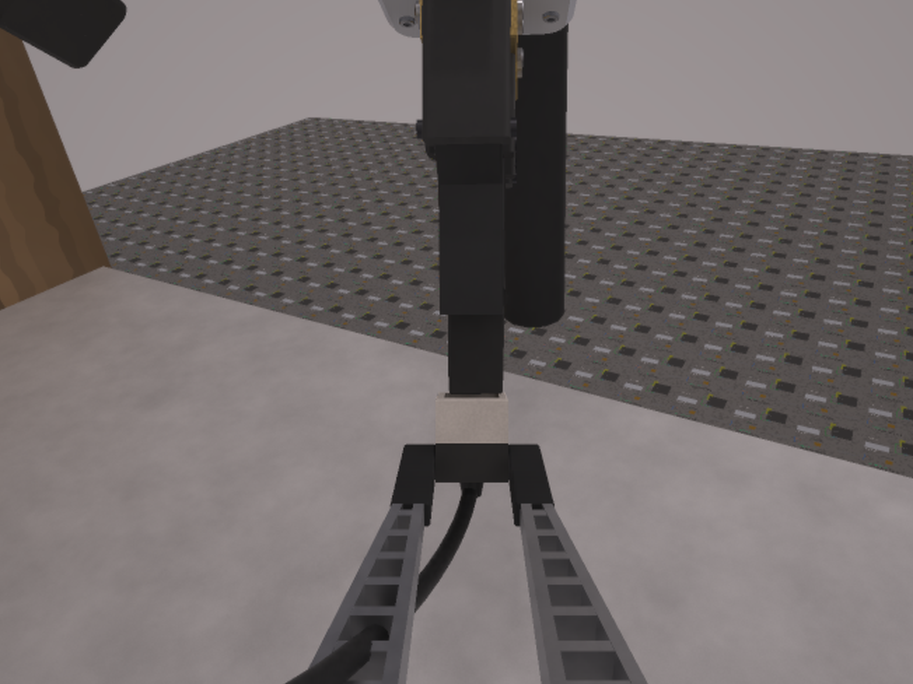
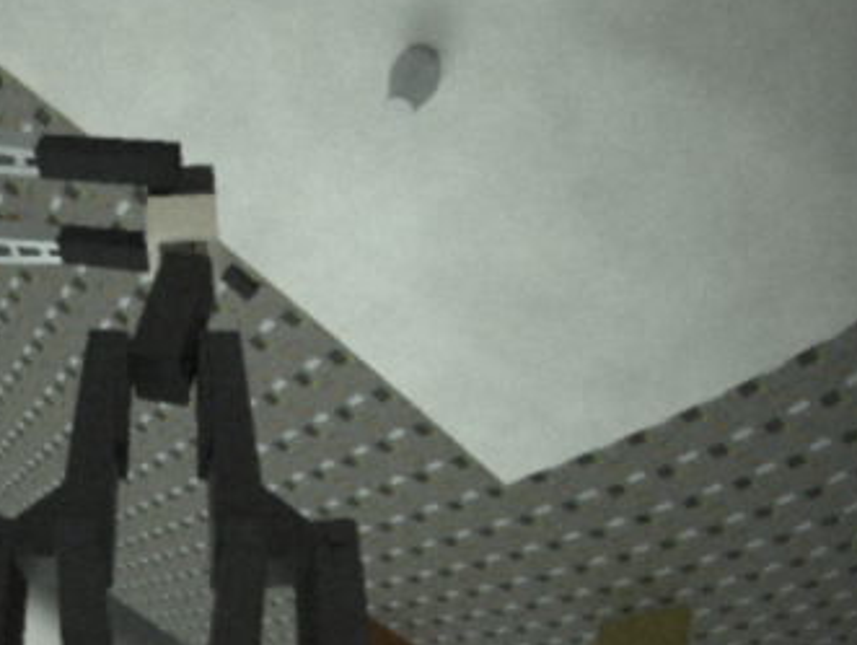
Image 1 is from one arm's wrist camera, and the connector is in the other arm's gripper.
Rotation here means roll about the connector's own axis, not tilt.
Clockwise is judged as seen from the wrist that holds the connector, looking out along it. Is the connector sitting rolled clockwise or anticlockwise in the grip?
Anticlockwise
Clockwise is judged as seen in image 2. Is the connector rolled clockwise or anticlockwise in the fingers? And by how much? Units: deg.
8° anticlockwise
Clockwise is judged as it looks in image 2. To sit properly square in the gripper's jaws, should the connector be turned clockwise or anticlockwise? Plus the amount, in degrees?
8° clockwise
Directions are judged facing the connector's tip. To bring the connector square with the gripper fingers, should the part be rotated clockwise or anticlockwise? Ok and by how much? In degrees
8° anticlockwise
